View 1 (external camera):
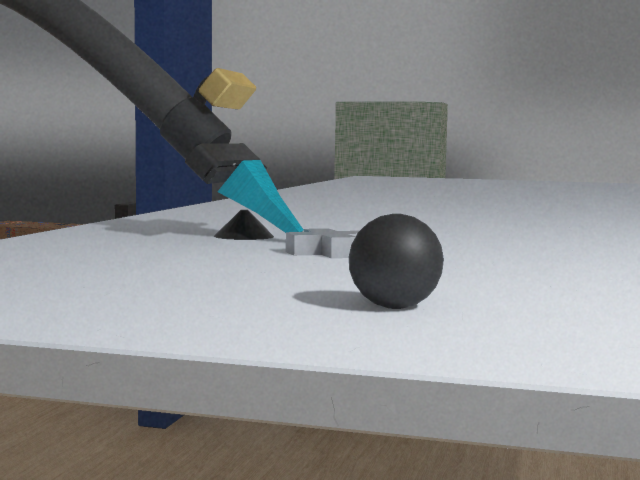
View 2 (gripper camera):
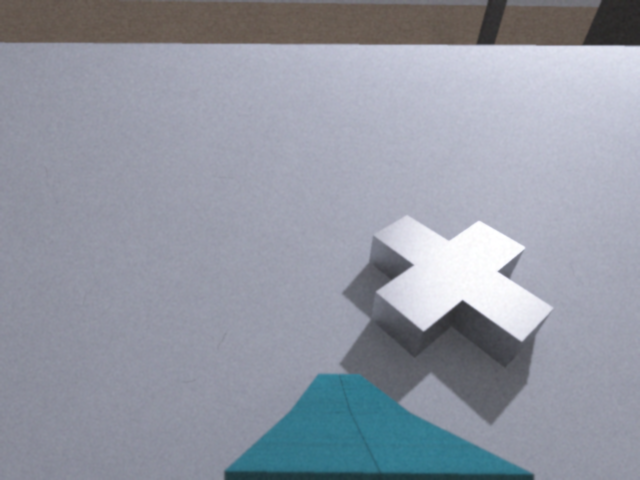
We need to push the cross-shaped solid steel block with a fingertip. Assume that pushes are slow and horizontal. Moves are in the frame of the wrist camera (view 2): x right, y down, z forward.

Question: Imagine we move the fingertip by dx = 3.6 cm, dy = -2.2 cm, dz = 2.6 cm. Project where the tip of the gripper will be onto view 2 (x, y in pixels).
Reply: [420, 311]

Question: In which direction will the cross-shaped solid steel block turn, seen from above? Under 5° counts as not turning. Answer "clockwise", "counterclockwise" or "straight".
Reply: straight
